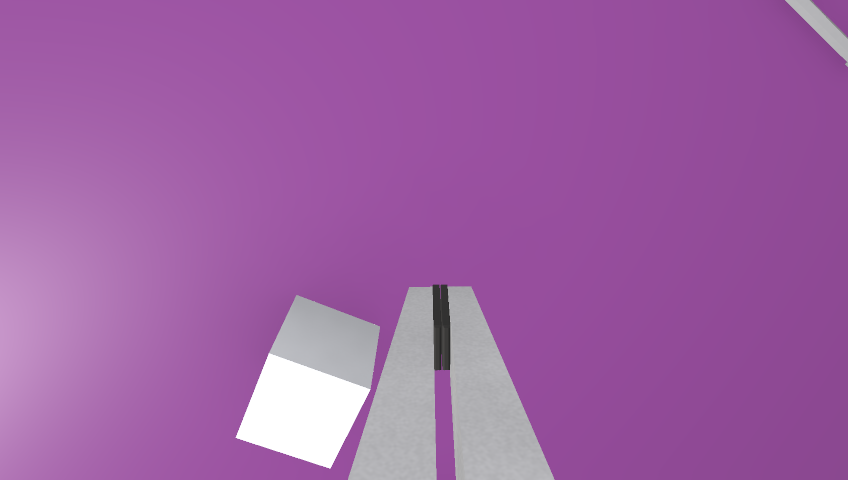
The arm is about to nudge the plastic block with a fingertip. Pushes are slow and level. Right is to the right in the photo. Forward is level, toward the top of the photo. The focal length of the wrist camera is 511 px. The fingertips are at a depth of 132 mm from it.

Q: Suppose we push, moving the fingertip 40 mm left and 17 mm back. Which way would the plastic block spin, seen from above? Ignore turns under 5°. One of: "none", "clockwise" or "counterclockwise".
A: counterclockwise
